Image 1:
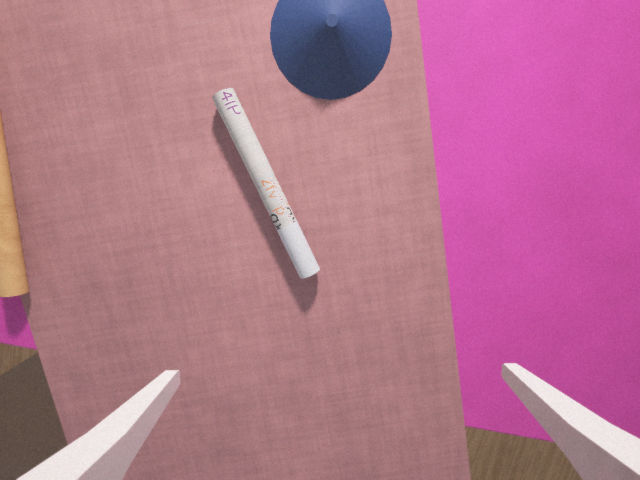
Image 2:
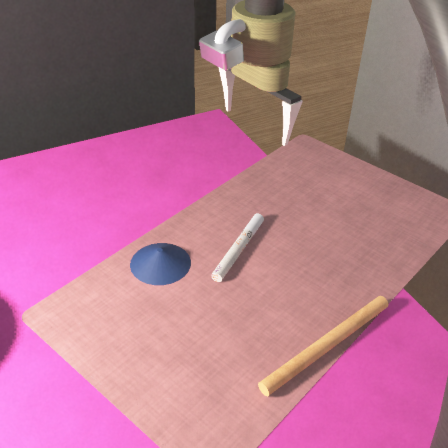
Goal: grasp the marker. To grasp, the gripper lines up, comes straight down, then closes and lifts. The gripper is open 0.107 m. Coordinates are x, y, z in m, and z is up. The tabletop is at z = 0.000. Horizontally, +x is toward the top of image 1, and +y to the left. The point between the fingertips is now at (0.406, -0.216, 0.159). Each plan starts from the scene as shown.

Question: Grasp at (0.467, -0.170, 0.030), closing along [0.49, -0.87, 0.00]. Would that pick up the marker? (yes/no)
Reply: no

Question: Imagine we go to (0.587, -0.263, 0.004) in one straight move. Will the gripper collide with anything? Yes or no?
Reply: Yes

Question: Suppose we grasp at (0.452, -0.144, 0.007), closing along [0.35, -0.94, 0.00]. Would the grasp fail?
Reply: No.

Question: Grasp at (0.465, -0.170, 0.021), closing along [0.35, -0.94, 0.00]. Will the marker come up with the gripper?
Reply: No

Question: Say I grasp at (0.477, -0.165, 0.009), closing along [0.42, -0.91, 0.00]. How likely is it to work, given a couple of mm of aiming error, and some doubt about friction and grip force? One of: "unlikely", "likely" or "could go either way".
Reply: could go either way

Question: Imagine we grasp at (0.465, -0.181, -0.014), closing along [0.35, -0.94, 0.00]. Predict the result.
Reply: A finger hits the table on the way in.

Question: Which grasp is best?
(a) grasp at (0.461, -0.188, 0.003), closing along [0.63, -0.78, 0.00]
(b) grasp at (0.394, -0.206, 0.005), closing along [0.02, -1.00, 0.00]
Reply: (a)

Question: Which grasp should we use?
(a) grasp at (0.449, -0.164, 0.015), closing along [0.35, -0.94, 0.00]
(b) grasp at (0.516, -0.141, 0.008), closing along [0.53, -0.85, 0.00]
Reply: (b)
